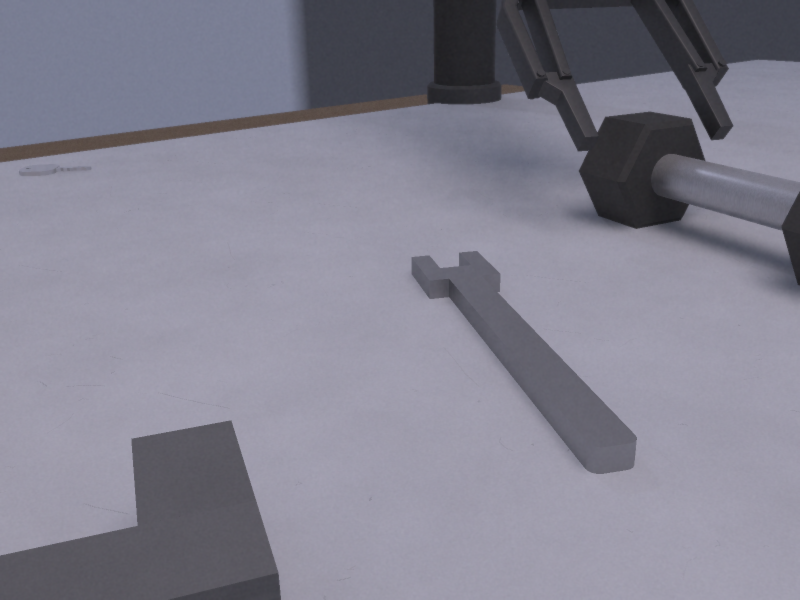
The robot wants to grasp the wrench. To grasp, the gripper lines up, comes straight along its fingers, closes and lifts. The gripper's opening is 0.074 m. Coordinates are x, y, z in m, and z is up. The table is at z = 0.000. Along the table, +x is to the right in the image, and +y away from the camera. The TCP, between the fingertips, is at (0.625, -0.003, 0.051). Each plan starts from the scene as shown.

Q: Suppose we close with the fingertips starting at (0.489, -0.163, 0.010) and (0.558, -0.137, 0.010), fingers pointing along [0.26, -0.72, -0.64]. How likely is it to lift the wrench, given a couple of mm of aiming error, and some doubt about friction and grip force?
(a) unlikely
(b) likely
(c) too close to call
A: b

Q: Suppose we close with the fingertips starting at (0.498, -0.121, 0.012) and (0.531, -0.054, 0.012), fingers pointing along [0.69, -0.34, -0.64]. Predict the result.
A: It slips out of the fingers as they lift.

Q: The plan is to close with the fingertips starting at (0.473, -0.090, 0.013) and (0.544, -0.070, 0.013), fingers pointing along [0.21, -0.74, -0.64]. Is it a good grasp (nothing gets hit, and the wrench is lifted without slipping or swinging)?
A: No.

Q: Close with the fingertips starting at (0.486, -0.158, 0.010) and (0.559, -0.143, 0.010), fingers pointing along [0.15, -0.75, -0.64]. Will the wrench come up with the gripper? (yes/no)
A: yes

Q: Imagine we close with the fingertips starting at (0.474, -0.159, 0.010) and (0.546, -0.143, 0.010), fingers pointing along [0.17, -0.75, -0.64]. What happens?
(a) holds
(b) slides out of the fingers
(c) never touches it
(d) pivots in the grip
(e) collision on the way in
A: a
